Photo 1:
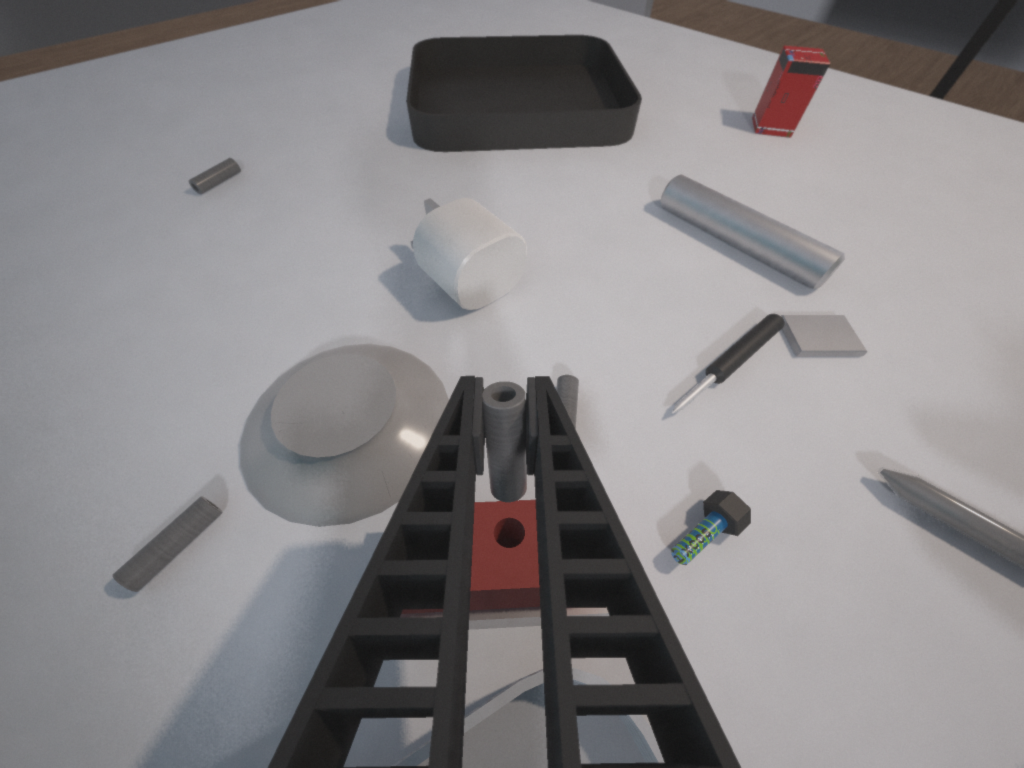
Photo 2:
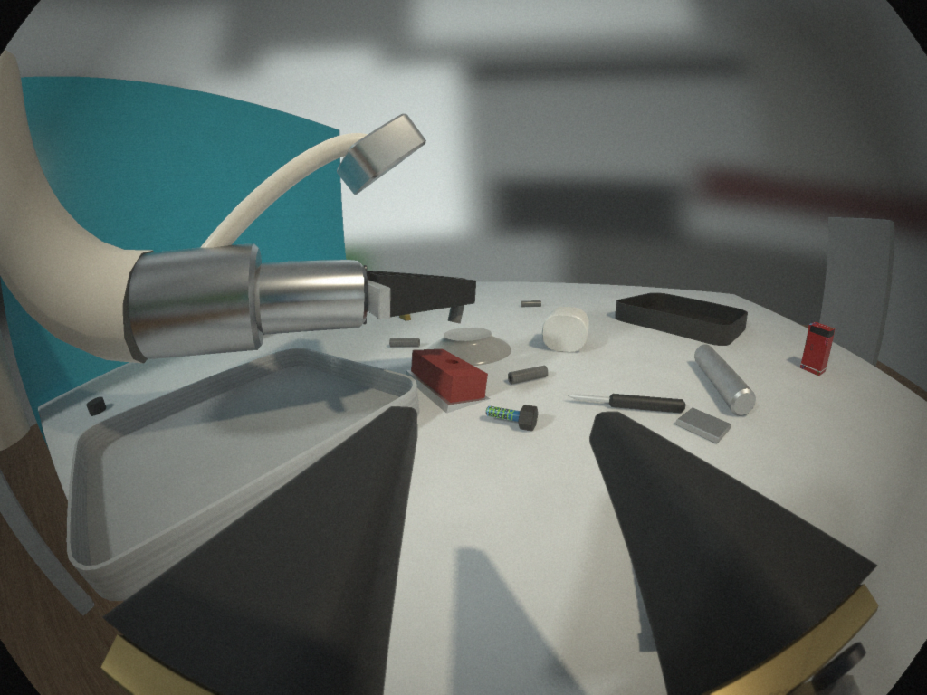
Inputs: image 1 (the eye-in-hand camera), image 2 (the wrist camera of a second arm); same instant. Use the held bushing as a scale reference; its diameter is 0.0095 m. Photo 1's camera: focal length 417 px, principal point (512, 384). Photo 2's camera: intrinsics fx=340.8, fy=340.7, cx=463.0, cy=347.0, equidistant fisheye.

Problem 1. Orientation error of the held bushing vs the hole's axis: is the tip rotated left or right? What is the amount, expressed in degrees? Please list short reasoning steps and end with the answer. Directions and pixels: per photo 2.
Tip at (454, 322)
10 mm back along its center line: (457, 308)
If it were straight, that would be at (455, 308)
The difference has a component of 1.7 px right
At about 1.41 px/mm, that's 1.7 / 1.41 = 1.2 mm
Its rear end leans asin(1.2 / 10) = 7° that way, so its tip points left
=> Left, 7°
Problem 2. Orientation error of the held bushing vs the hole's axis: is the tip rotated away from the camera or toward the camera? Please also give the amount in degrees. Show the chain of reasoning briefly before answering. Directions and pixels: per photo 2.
If it were straight, the held bushing would be seen about 81° from end-on
It's seen about 86° from end-on
Its rear end leans 86 - 81 = 5° away from the camera, so its tip points toward the camera
=> Toward, 5°
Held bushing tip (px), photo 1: (508, 487)
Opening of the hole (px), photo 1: (509, 532)
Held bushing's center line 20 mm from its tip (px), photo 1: (505, 430)
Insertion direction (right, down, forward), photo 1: [0.00, 0.70, 0.72]
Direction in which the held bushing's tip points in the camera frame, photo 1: [0.03, 0.79, 0.61]
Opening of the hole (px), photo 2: (451, 361)
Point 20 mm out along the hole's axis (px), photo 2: (454, 334)
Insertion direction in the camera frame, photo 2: [-0.10, 0.97, 0.23]
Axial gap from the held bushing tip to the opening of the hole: 29.4 mm
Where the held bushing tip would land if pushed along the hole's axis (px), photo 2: (450, 361)
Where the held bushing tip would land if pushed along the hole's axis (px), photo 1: (508, 536)
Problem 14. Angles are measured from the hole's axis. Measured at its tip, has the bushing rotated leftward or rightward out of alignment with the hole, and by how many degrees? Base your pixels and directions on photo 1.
Rightward, 2°
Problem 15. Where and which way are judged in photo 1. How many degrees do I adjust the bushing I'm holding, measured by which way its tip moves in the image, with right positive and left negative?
-2°
